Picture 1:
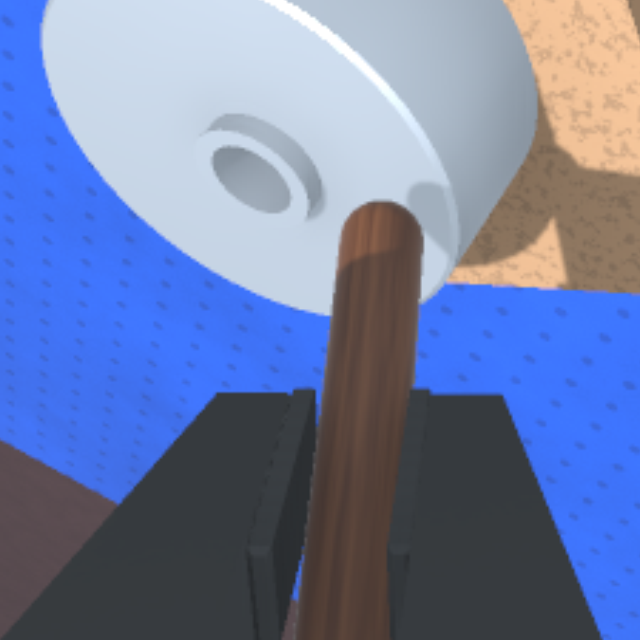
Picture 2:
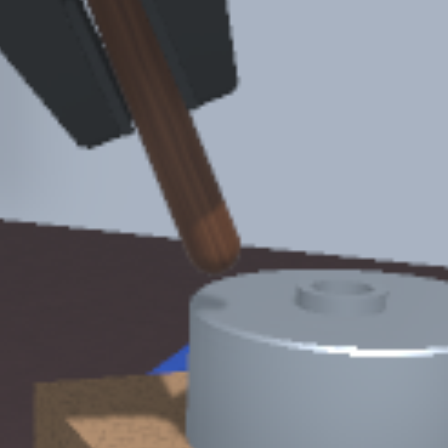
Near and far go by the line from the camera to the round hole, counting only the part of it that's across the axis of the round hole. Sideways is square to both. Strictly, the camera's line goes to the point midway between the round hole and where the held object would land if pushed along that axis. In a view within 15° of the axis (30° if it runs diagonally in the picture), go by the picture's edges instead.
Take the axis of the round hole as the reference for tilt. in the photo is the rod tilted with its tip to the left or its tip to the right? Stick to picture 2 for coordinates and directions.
right
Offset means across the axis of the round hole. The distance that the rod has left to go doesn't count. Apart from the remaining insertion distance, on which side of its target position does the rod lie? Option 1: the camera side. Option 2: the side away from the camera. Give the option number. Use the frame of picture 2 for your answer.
1
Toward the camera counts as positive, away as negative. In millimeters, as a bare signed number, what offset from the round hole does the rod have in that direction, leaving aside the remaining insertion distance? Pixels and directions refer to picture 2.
8
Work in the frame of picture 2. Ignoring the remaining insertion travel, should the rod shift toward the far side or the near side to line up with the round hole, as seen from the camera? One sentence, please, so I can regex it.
It should shift toward the far side.
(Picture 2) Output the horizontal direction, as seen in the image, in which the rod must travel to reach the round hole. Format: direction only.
right
